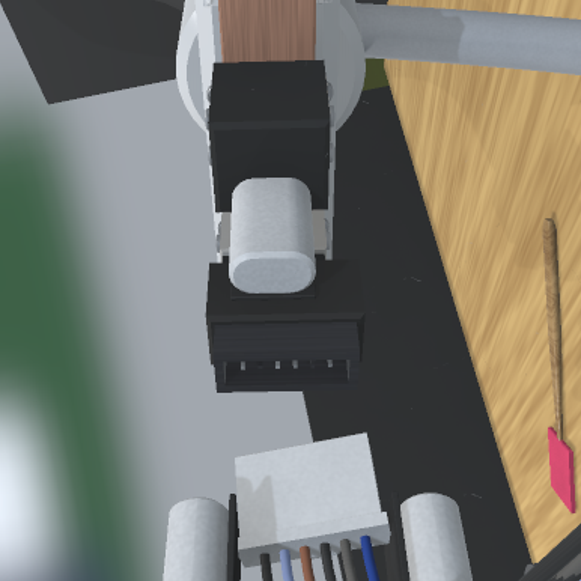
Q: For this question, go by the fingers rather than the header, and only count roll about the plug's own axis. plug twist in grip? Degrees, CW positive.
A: -11°

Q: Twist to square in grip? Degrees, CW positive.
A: +11°

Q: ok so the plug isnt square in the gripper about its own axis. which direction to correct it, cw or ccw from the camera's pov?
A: cw

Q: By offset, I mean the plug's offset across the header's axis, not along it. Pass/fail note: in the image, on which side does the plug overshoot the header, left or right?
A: Right

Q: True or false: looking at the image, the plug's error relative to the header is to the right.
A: True

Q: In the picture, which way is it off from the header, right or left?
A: right

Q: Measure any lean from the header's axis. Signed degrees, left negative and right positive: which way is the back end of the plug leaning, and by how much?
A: +4°

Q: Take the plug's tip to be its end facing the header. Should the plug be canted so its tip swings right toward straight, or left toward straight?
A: Right

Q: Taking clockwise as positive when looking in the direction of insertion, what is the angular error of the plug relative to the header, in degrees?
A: -11°

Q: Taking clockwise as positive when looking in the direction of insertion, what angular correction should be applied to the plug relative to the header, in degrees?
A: 11°

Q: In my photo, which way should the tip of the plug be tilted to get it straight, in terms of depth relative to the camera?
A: Away from the camera

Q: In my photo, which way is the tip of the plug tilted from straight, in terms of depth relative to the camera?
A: Toward the camera

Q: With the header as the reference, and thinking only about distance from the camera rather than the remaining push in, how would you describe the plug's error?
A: Further from the camera than the target
